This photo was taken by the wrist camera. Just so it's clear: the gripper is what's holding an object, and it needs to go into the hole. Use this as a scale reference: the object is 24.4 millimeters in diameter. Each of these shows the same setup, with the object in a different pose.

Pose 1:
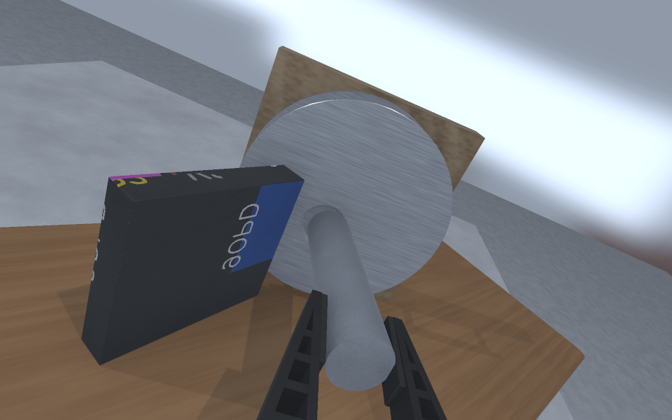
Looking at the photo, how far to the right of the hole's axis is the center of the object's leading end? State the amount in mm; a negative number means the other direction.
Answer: 3.0
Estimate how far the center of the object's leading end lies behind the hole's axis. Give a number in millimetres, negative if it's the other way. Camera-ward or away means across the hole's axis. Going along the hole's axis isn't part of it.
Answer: -3.6
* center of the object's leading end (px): [328, 229]
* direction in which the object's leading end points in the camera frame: [-0.12, -0.40, 0.91]

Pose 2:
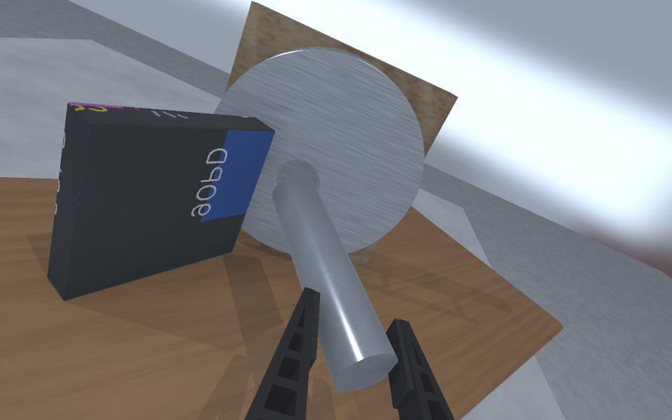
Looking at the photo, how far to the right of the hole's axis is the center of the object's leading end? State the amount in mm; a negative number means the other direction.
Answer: 0.4
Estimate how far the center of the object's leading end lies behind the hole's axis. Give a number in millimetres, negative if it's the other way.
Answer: -5.5
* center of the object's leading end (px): [294, 194]
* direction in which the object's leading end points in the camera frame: [-0.32, -0.64, 0.70]

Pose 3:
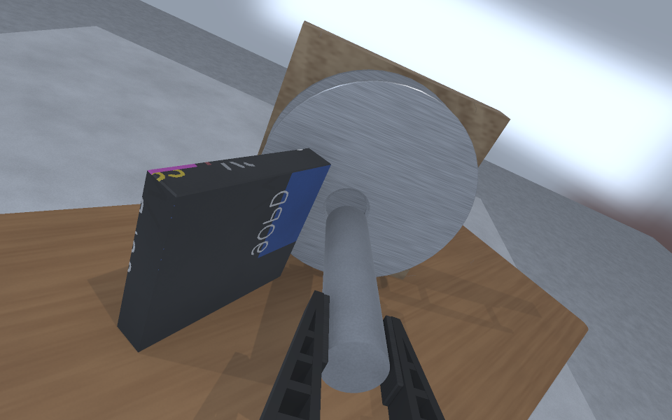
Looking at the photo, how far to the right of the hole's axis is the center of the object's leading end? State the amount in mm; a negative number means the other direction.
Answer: -0.6
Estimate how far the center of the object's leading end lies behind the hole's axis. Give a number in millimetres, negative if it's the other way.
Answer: 2.5
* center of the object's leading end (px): [346, 224]
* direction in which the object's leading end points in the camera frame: [0.00, -0.44, 0.90]

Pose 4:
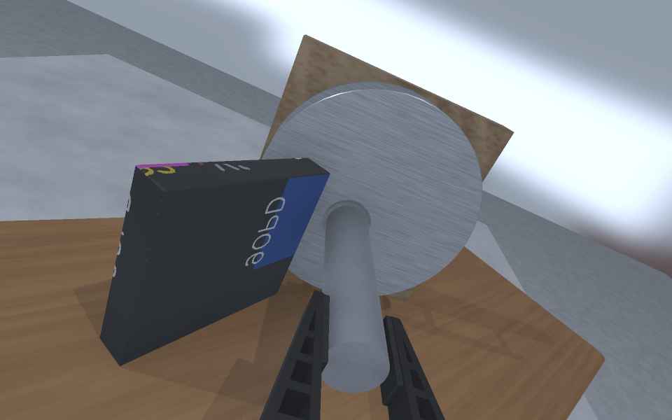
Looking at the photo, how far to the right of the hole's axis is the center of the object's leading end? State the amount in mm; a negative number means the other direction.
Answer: 0.0
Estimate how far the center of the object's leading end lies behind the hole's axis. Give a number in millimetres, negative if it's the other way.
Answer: 0.0
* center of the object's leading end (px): [346, 224]
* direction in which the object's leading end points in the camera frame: [0.00, -0.44, 0.90]

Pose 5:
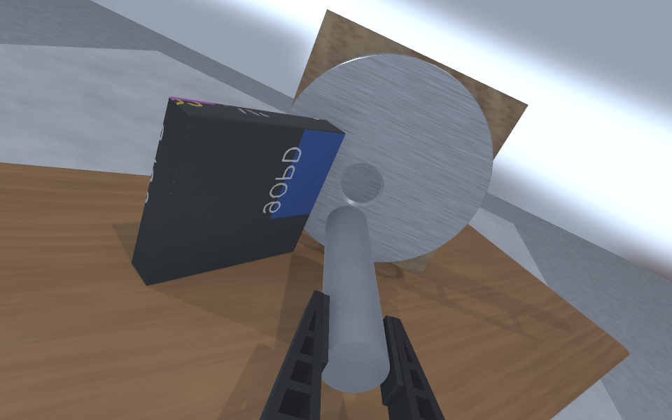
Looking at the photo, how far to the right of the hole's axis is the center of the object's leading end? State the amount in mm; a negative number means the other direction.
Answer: -5.3
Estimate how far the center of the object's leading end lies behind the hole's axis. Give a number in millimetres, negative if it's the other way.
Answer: 16.3
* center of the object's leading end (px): [346, 224]
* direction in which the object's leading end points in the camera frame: [0.00, -0.44, 0.90]

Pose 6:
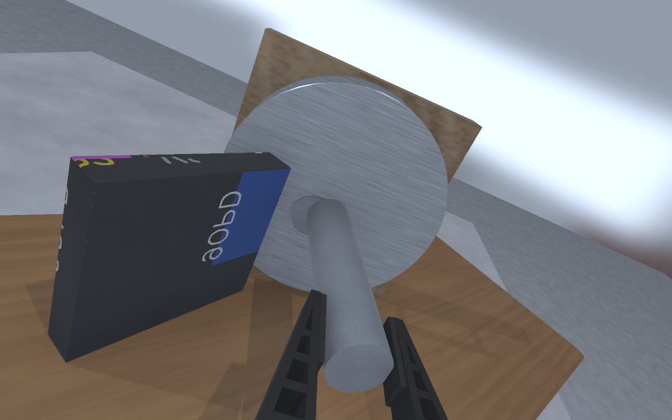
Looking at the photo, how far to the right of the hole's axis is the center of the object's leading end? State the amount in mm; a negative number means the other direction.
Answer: 8.9
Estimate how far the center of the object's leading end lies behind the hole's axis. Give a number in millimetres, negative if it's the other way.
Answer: -2.4
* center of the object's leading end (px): [327, 217]
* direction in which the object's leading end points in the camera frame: [-0.12, -0.48, 0.87]

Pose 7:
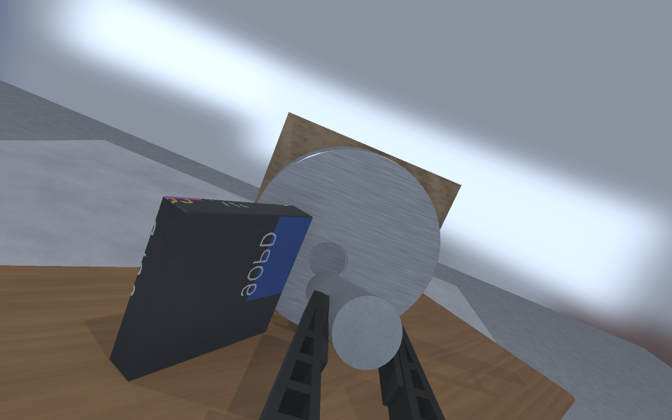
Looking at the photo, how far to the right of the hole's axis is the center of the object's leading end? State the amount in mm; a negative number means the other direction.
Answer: -3.0
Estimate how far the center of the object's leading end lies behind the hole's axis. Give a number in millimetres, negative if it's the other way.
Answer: 6.1
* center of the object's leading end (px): [326, 291]
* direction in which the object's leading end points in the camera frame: [-0.16, 0.08, 0.98]

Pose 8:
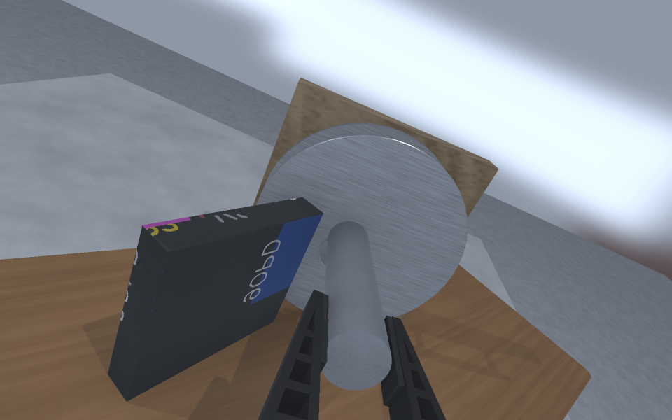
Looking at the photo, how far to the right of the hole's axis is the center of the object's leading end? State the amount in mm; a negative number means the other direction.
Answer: 5.5
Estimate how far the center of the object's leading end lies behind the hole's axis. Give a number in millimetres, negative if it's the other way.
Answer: -13.9
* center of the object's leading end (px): [348, 240]
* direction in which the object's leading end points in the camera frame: [0.00, -0.32, 0.95]
